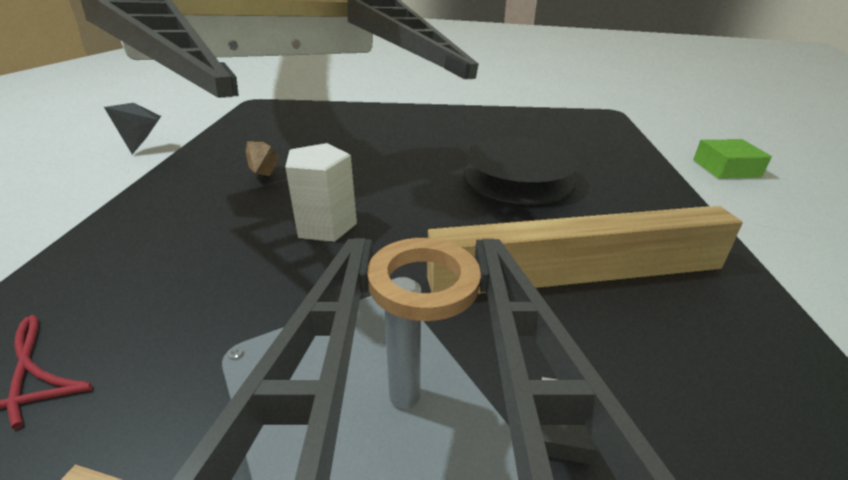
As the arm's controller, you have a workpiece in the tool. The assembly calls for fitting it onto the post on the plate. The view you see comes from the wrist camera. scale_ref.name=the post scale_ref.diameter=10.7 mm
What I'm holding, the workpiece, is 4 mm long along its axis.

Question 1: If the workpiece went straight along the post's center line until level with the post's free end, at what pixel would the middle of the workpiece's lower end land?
(423, 311)
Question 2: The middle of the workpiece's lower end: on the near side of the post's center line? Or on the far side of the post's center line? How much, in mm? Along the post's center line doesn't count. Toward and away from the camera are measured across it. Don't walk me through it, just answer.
10.7 mm to the near side
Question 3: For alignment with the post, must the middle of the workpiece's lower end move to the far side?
Yes
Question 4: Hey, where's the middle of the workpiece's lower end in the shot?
(423, 282)
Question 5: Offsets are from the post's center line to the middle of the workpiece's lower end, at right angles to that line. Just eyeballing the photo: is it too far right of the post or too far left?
It's too far right.
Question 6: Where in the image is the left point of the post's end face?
(388, 285)
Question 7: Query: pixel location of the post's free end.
(401, 285)
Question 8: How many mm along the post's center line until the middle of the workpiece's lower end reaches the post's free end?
9.7 mm
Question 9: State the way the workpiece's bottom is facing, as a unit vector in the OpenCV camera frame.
[-0.03, 0.83, 0.56]
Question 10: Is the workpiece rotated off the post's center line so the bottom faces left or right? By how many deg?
1.3° left
